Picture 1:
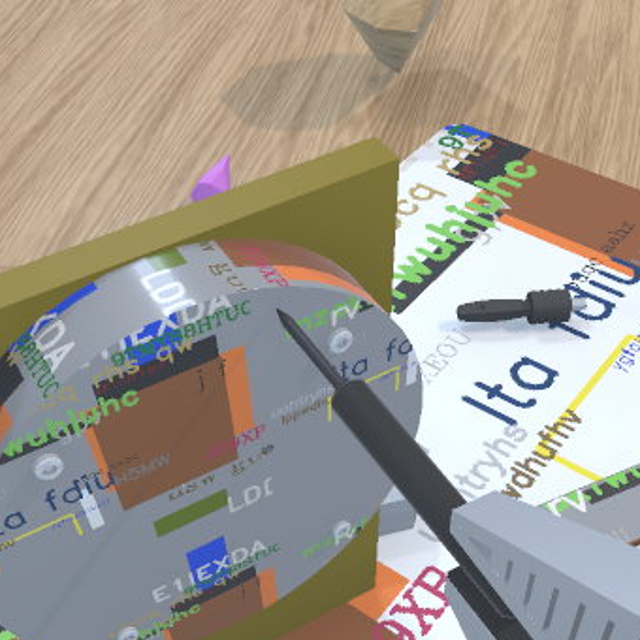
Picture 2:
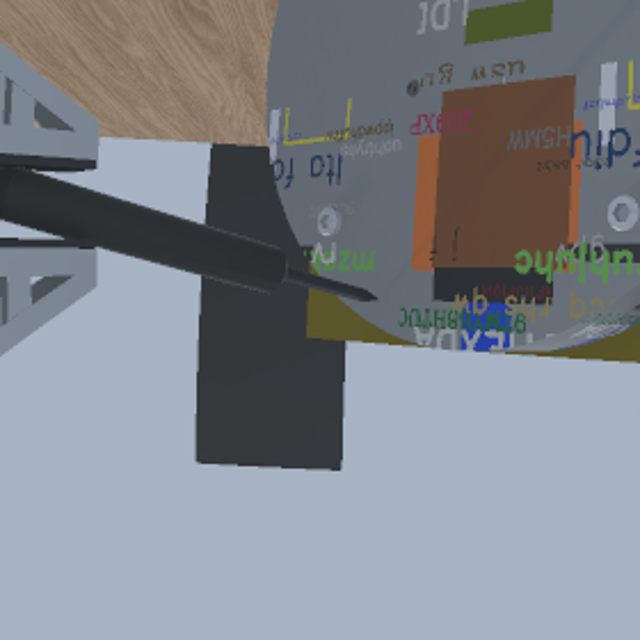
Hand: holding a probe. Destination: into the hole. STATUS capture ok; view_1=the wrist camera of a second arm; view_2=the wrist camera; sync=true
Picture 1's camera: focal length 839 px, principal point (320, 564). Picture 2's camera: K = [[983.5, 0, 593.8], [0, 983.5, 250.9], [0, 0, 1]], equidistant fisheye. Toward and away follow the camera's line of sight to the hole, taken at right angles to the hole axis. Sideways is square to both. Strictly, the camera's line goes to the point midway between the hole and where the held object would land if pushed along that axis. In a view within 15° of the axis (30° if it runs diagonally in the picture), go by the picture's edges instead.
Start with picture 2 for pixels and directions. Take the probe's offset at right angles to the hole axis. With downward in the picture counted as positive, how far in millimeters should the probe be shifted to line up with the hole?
-31.2 mm

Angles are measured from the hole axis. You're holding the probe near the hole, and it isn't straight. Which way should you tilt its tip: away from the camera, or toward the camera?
away

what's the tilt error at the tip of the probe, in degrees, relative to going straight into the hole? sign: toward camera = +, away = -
+6°

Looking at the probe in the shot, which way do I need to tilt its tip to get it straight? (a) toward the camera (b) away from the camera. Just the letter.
b

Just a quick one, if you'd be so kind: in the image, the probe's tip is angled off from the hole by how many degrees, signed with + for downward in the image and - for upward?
+8°

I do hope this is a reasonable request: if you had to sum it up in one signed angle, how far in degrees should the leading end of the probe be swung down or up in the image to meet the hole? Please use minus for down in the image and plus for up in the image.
+8°
